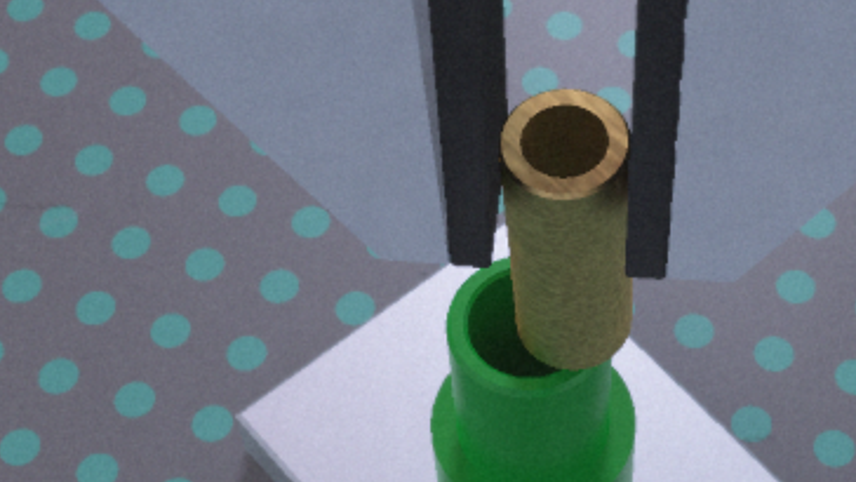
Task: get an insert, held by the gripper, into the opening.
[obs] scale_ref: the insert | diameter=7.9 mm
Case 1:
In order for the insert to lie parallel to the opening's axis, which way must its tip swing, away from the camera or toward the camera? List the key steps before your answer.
If it were straight, the insert would be seen about 31° from end-on
It's seen about 29° from end-on
Its rear end leans 31 - 29 = 2° toward the camera, so its tip points away from the camera
=> Toward
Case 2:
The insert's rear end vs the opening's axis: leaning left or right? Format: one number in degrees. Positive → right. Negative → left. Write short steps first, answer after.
Tip at [574, 318]
20 mm back along its center line: [565, 154]
If it were straight, that would be at [574, 145]
The difference has a component of 9.4 px left
At about 16.86 px/mm, that's 9.4 / 16.86 = 0.6 mm
Its rear end leans asin(0.6 / 20) = 2° that way, so its tip points right
=> -2
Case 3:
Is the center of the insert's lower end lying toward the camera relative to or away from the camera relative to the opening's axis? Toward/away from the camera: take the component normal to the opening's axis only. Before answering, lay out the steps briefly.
Tip at [574, 318], opening at [529, 321]
Gap along the axis ≈ 1.9 mm
Pushed straight in, it lands at [574, 332]
Its miss has a component of 12.0 px toward the camera
Scale that way ≈ 12.4 px/mm
Offset = 12.0 / 12.4 = 1.0 mm
=> Toward
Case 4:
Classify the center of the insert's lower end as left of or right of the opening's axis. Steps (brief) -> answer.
Tip at [574, 318], opening at [529, 321]
Gap along the axis ≈ 1.9 mm
Pushed straight in, it lands at [574, 332]
Its miss has a component of 44.8 px right
Scale that way ≈ 14.42 px/mm
Offset = 44.8 / 14.42 = 3.1 mm
=> Right
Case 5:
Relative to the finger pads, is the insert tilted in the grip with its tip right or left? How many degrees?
Right, 1°
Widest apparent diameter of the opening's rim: 124 px
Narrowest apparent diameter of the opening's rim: 106 px
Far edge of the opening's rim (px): [528, 269]
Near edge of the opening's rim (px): [530, 375]
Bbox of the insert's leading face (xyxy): [516, 269, 631, 369]
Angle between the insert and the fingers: 5°
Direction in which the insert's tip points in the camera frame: [0.03, 0.50, 0.87]
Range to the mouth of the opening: 13.2 cm
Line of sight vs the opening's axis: 31°
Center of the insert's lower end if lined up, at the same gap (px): [528, 307]
